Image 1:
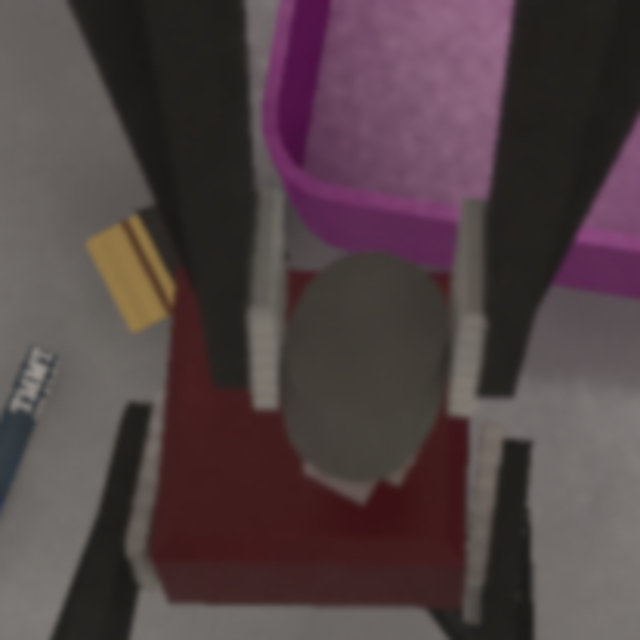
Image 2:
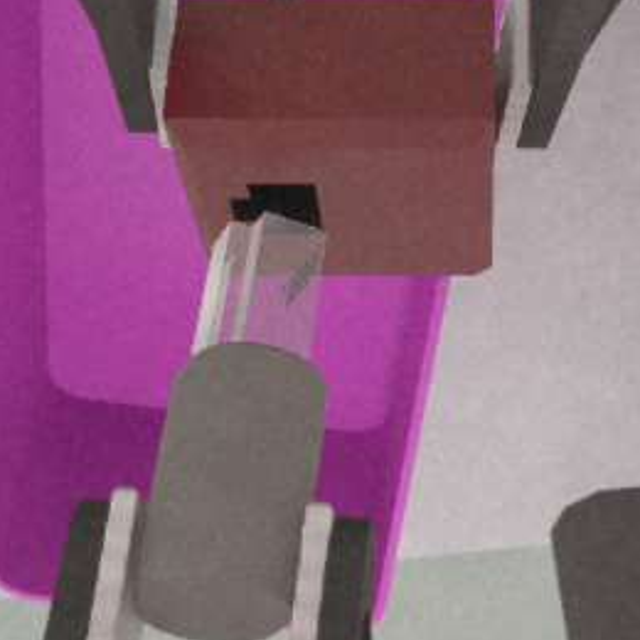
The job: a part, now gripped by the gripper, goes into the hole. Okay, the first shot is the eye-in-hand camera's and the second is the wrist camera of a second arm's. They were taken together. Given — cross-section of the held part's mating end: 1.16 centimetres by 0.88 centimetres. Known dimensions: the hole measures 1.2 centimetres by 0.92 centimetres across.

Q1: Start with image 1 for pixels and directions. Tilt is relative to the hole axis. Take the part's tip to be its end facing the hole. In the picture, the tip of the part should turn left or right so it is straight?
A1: right
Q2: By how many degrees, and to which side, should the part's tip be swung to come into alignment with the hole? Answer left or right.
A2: 2 degrees, right
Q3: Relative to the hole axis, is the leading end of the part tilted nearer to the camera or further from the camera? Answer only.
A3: further
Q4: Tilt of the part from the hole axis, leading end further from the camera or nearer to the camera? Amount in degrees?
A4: further, 9°
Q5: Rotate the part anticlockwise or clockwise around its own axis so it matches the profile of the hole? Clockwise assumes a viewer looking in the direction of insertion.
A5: anticlockwise
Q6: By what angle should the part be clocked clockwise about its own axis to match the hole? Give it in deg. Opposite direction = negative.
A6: -27
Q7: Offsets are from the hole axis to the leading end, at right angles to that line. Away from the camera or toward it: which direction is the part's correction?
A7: Away from the camera.
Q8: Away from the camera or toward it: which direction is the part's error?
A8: Toward the camera.
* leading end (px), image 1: (362, 439)
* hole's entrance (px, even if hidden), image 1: (365, 418)
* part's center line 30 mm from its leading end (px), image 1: (365, 358)
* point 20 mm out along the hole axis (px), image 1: (355, 338)
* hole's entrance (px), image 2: (286, 210)
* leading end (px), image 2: (274, 248)
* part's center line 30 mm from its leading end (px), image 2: (225, 533)
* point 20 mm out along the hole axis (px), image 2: (273, 393)
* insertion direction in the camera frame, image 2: [0.01, -0.85, 0.52]
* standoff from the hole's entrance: 6.8 mm
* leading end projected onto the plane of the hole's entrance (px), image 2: (279, 187)
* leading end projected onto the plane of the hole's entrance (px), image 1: (365, 464)
